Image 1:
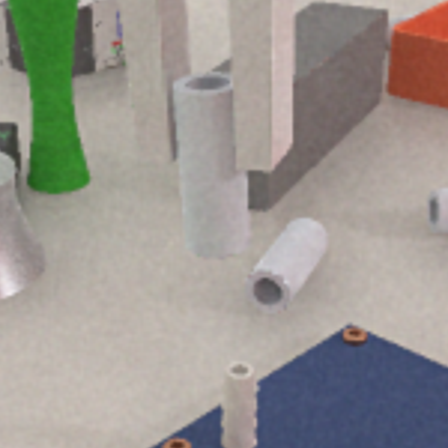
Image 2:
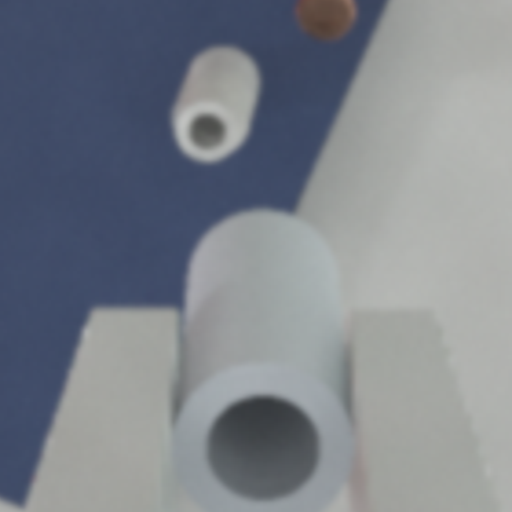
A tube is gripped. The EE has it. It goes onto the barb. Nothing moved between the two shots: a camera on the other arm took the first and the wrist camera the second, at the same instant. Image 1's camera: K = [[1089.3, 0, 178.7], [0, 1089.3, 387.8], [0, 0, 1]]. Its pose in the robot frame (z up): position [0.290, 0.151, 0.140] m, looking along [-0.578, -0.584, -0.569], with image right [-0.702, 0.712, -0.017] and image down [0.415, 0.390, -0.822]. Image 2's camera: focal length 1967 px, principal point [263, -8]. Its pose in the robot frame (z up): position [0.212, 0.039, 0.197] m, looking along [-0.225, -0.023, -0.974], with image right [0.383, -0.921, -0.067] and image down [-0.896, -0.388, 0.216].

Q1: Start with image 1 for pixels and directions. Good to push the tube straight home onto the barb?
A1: No. Tilt the tube's rear end 4 degrees to the right, pivoting on its leading end. Move the tube 5 mm to the right and 8 mm nearer to the camera. Then push it straight on.
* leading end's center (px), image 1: [217, 244]
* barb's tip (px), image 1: [240, 370]
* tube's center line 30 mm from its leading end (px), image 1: [207, 88]
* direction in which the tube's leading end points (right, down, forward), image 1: [0.08, 0.84, 0.54]
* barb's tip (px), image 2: [207, 131]
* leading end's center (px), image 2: [263, 280]
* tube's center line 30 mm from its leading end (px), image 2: [263, 442]
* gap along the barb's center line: 23 mm
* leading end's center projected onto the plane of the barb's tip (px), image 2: [279, 190]
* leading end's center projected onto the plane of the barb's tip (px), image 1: [217, 349]
